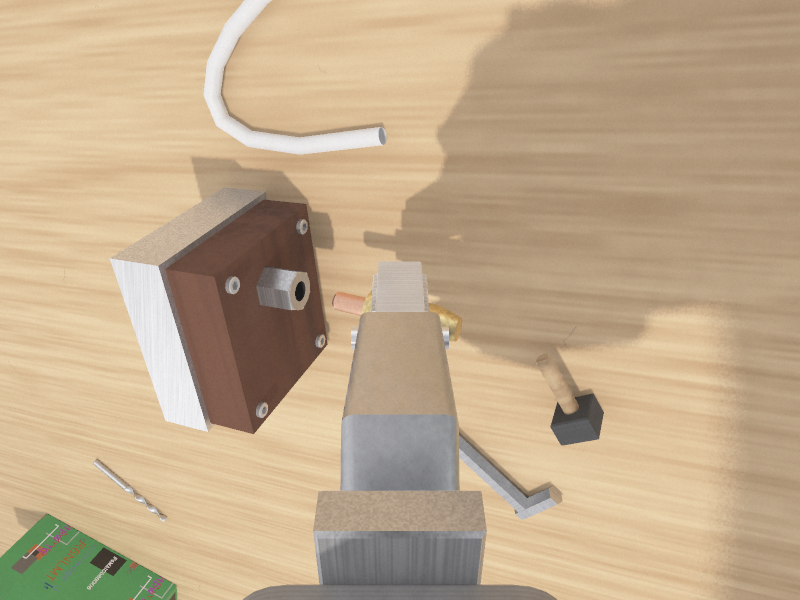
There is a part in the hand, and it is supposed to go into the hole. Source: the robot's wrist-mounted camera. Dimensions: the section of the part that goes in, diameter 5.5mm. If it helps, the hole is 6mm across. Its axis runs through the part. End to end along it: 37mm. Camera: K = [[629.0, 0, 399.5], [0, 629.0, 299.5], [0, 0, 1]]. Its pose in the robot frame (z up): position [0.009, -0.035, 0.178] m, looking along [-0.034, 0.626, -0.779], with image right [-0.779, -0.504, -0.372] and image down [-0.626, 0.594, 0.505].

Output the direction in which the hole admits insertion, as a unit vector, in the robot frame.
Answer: [0.80, 0.60, 0.00]
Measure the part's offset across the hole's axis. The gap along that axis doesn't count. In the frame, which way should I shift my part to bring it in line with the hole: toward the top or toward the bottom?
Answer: top
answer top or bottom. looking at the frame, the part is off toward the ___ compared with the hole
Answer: bottom
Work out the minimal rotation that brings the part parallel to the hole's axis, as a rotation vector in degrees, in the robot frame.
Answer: [1, -1, 4]
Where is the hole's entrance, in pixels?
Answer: (300, 291)
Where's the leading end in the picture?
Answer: (335, 300)
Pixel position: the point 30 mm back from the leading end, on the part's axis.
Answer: (432, 323)
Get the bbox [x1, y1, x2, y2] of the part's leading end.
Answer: [332, 293, 338, 306]
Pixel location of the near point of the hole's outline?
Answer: (295, 290)
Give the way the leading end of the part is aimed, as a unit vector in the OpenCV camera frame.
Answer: [-0.92, -0.21, 0.32]
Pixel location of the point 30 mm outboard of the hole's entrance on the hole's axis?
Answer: (393, 306)
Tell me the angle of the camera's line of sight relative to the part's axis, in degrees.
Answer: 65°
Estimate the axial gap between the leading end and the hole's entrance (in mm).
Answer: 11.7 mm
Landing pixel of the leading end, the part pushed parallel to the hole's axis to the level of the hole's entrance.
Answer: (300, 294)
